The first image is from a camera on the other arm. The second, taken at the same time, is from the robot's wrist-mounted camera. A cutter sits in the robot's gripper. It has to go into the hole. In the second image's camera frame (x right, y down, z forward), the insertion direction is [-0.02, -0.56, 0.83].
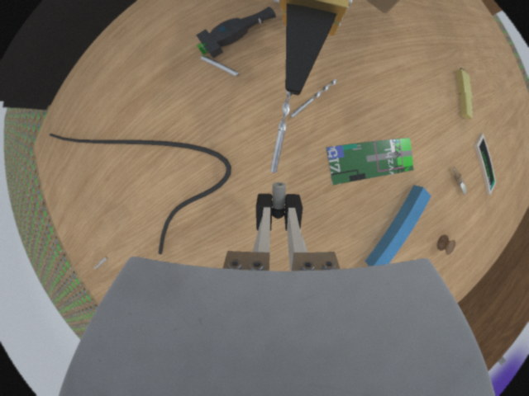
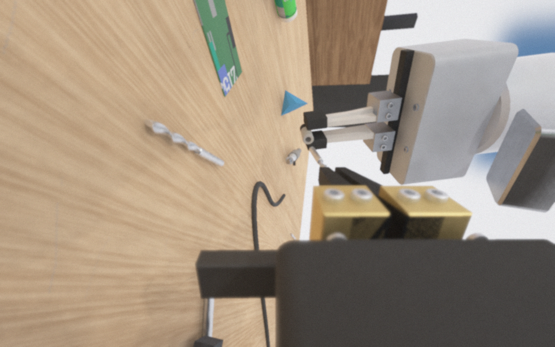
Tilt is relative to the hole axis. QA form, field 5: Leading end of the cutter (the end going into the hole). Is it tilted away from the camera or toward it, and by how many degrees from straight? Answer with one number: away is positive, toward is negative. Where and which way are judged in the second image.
8°
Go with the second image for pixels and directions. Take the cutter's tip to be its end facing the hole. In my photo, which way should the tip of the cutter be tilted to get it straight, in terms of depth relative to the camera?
Toward the camera
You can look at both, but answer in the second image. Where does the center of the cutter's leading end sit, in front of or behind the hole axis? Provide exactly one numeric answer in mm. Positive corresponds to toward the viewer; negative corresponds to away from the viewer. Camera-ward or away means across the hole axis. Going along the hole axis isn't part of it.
-4.1
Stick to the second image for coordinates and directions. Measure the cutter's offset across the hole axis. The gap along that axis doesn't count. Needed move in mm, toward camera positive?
4.1 mm
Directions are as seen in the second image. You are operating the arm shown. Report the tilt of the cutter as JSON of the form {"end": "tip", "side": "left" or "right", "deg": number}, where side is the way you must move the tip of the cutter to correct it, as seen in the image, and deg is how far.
{"end": "tip", "side": "right", "deg": 6}
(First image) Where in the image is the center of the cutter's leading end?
(273, 171)
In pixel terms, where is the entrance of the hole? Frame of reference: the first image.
(279, 184)
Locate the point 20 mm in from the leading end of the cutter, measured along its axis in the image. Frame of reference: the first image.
(279, 139)
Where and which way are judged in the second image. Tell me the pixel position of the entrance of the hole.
(308, 139)
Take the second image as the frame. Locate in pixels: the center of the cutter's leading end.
(311, 149)
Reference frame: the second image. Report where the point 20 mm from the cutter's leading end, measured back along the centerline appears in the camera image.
(318, 158)
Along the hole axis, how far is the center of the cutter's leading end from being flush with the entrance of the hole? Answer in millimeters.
8.6 mm
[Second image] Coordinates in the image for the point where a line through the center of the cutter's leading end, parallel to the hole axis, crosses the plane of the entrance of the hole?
(310, 144)
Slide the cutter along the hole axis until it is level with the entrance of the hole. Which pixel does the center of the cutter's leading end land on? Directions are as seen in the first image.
(273, 184)
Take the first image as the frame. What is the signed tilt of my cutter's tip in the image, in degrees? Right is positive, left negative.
-9°
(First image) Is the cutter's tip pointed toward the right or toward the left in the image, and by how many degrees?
Toward the left, 9°
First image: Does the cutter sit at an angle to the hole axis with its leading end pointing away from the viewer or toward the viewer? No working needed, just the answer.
away
